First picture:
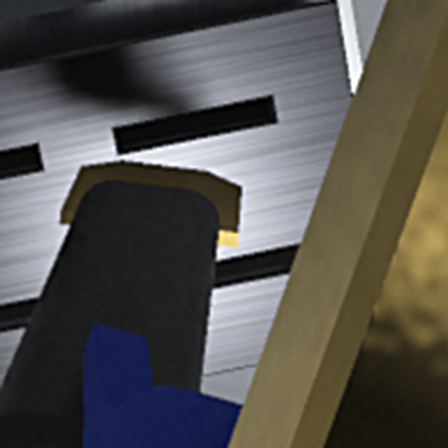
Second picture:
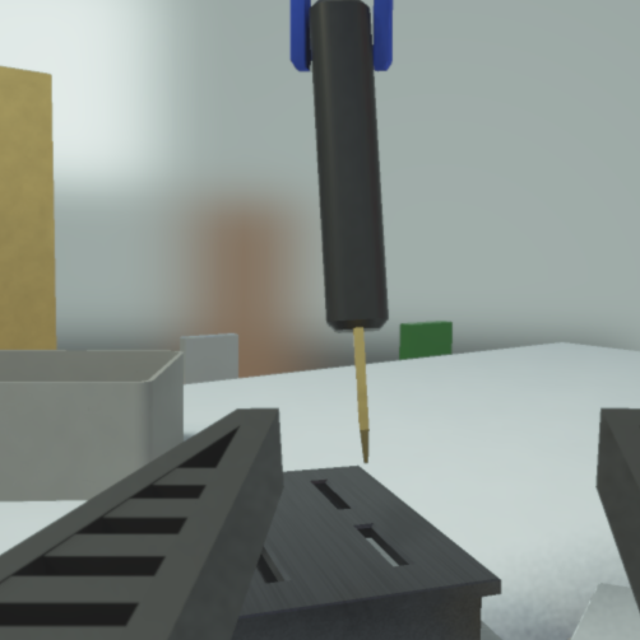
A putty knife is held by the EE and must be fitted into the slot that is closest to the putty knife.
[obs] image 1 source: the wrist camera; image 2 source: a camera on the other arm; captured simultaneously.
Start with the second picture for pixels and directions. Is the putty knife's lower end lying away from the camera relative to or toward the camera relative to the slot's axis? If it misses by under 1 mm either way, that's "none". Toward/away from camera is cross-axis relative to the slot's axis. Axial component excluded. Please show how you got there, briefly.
The second picture: leading end at (365, 460), slot at (382, 543)
The first picture: leading end at (164, 168), slot at (195, 125)
Let g be the gap along the axis, d the offset away from the second picture's camera, and s the offset to the right in the second picture
s ≈ -4.3 mm
In the second picture it looks 18.8 mm out along the axis: 0.94 g + 0.34 d = 18.8
In the first picture it looks -7.5 mm across the axis (right is positive): -0.81 d + 0.59 s = -7.5
Solving: g = 17.8 mm, d = 6.1 mm
So: away
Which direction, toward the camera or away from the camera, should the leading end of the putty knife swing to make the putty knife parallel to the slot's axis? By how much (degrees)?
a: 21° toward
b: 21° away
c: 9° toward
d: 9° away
d
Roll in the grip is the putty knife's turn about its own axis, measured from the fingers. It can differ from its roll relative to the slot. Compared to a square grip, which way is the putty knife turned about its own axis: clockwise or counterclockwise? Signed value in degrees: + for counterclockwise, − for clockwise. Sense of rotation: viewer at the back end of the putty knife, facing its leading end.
11
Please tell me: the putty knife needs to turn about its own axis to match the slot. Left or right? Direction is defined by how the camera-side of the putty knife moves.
right
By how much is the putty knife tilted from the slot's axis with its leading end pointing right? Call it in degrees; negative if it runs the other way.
4
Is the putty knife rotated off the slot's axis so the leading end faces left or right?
right
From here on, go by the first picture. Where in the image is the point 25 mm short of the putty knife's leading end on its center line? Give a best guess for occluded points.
(151, 216)
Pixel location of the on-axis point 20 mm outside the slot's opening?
(208, 150)
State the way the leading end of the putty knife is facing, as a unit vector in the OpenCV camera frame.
[0.12, -0.27, 0.95]
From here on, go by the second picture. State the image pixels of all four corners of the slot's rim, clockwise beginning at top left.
(356, 525), (371, 524), (411, 562), (395, 564)
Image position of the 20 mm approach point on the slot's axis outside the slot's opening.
(384, 457)
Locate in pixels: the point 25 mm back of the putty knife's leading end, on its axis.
(359, 353)
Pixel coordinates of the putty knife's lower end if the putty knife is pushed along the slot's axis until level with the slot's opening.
(364, 534)
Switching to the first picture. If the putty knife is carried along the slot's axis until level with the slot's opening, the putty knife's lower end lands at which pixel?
(155, 144)
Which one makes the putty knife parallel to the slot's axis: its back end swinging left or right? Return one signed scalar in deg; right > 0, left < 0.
9
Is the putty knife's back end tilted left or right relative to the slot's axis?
left
